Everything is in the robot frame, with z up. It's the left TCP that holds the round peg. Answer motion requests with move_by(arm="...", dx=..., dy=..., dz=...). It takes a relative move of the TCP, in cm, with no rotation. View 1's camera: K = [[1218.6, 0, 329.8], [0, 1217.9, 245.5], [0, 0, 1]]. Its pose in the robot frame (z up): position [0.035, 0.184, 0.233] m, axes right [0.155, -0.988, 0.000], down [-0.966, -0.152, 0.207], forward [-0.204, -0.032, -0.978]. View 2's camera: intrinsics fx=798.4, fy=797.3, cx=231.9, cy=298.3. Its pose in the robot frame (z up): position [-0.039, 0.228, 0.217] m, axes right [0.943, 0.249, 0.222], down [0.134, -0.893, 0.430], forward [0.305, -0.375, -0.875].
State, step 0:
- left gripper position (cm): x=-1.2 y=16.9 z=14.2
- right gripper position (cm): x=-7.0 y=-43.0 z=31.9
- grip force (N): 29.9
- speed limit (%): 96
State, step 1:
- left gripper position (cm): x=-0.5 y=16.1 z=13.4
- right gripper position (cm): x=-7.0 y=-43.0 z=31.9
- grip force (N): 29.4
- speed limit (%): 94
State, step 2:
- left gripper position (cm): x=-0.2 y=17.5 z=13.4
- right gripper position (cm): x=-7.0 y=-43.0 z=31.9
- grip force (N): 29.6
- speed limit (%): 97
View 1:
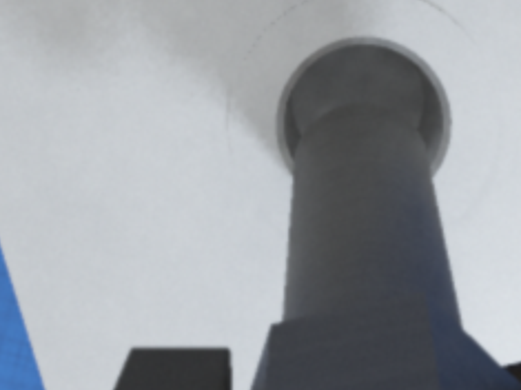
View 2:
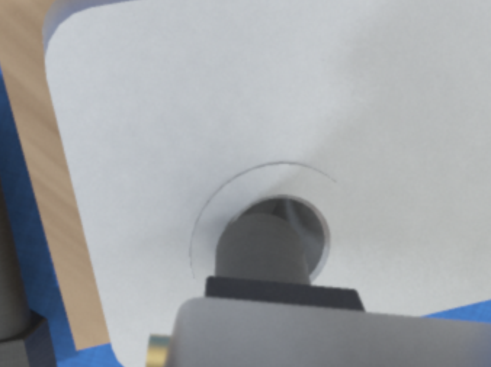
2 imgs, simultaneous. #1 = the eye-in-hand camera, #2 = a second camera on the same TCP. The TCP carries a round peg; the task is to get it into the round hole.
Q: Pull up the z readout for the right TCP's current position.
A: 31.9 cm
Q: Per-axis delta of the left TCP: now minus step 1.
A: x=0.3 y=1.4 z=0.0
